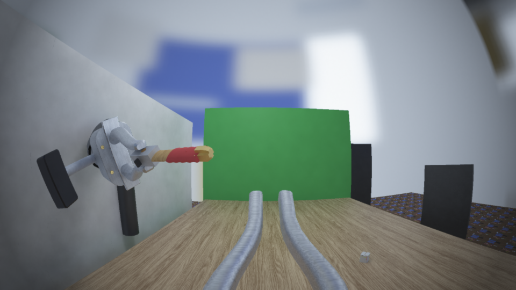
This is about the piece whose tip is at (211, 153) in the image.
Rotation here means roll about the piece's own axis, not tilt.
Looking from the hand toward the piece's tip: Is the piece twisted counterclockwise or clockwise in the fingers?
clockwise
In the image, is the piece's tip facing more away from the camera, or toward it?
toward
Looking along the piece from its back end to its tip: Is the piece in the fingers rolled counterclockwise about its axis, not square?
no
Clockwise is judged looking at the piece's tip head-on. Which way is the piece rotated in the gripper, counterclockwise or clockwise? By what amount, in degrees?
counterclockwise, 15.9°
